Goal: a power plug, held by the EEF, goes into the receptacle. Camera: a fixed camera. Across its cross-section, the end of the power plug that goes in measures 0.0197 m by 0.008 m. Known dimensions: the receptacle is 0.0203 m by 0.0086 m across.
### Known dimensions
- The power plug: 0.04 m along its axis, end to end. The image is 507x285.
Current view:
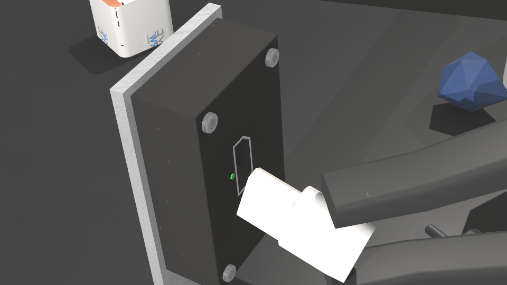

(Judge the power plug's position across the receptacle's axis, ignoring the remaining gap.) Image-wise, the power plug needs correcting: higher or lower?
Higher
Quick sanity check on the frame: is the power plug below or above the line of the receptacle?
Below
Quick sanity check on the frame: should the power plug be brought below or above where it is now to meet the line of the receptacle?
Above
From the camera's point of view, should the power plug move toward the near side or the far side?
Toward the far side.
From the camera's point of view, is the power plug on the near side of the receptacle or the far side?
The near side.
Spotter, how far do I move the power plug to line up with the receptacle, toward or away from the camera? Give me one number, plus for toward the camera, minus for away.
-10 mm
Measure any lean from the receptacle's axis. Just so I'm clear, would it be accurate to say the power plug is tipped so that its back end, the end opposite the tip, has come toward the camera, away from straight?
No
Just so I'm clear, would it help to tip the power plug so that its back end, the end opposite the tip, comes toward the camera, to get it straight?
Yes
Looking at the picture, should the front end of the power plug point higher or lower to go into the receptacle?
lower
